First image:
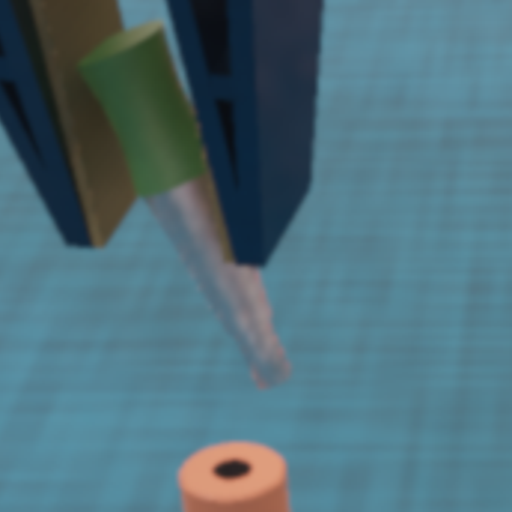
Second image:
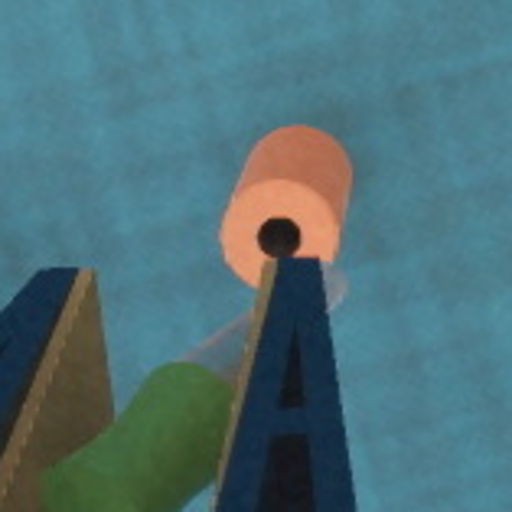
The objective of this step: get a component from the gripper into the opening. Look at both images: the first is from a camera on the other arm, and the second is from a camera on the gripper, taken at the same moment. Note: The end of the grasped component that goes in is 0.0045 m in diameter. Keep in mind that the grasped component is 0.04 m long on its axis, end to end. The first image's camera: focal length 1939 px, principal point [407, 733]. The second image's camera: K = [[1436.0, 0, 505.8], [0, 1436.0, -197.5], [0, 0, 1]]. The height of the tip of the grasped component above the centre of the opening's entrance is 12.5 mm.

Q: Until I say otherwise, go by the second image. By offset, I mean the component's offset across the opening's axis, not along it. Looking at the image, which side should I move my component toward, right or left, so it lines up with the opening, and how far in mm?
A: Left, 6.0 mm
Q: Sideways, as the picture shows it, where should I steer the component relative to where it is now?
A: Further left
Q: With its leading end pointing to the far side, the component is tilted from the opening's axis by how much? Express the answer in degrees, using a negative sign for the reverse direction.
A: -7
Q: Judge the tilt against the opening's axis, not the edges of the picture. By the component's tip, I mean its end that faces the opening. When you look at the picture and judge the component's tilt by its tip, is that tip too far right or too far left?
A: The tip is too far right.
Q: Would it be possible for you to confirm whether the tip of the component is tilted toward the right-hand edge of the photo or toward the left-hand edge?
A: It is tilted toward the right-hand edge.
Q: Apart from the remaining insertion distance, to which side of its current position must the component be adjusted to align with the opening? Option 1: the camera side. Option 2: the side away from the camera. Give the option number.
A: 2
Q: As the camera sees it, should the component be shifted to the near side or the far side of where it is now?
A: the far side
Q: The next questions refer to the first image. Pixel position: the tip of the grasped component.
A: [275, 379]
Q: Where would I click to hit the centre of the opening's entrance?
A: [232, 469]
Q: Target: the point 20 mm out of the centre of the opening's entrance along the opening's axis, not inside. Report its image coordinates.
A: [215, 317]
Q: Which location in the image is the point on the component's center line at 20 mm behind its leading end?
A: [201, 220]
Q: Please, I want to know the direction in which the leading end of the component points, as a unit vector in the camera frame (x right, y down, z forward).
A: [0.37, 0.78, 0.51]
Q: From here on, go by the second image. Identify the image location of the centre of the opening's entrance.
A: [279, 237]
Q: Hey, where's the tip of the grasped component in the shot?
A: [327, 281]
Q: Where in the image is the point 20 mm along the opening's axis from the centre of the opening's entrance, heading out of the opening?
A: [251, 327]
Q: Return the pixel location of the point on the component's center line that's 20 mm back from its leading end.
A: [225, 385]
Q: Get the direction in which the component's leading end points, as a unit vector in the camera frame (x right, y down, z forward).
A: [0.32, -0.14, 0.94]
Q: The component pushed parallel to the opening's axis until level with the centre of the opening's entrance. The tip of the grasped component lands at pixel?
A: [338, 229]
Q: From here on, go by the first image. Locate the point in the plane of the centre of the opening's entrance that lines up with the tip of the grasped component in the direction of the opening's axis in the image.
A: [284, 473]
